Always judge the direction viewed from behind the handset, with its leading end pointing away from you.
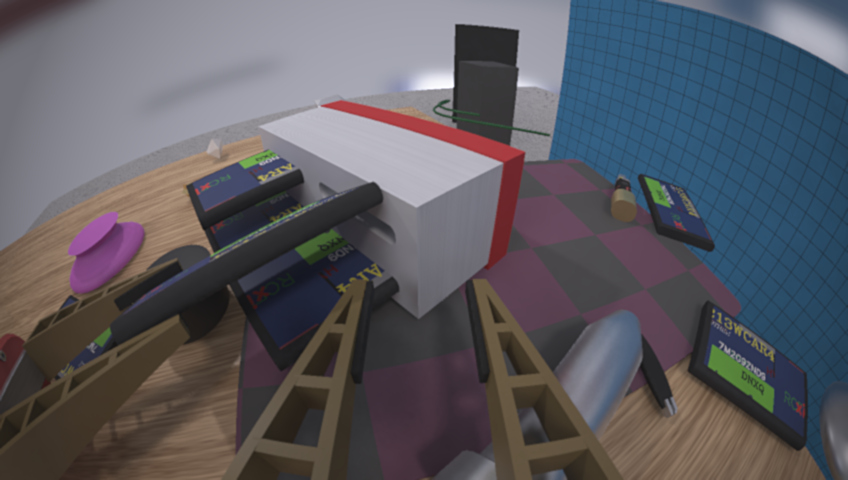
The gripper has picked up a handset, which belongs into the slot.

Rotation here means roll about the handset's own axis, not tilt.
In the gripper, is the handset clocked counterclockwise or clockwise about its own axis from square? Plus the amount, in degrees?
13 degrees counterclockwise

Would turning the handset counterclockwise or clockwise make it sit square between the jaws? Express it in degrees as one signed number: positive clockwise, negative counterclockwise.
13

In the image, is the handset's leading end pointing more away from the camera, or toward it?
away
